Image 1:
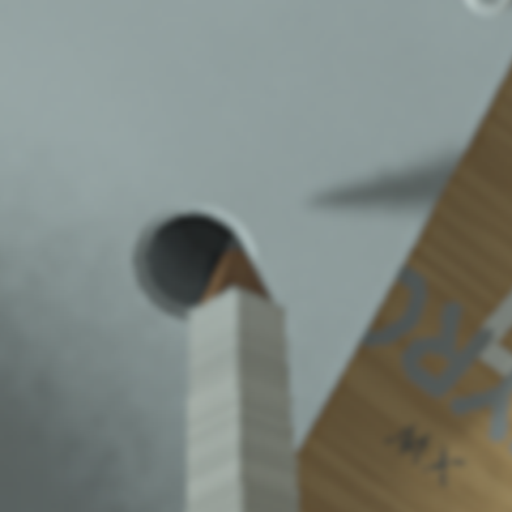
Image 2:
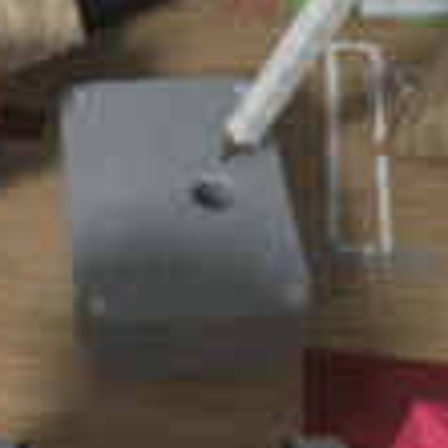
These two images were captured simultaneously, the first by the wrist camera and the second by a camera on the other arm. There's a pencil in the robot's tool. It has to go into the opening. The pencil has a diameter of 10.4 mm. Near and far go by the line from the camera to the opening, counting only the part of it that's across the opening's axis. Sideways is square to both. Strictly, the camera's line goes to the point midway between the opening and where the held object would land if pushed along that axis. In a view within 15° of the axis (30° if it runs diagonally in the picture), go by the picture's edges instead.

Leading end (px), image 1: [237, 240]
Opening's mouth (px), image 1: [194, 263]
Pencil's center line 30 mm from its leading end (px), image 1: [241, 419]
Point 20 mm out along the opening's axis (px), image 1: [167, 319]
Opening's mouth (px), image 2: [214, 191]
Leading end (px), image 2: [222, 160]
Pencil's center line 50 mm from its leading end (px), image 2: [293, 57]
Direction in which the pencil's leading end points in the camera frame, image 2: [-0.24, 0.51, 0.82]
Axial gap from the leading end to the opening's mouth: 6 mm
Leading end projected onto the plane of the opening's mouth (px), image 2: [221, 174]
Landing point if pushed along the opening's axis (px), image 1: [243, 226]

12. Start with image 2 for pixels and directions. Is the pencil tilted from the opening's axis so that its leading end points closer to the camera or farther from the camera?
Farther

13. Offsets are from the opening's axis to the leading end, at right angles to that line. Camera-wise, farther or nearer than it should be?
Farther

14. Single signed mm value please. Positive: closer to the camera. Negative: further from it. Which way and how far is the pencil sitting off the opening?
-7

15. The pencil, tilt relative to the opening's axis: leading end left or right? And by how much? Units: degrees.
Left, 16°

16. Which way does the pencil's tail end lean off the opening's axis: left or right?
Right
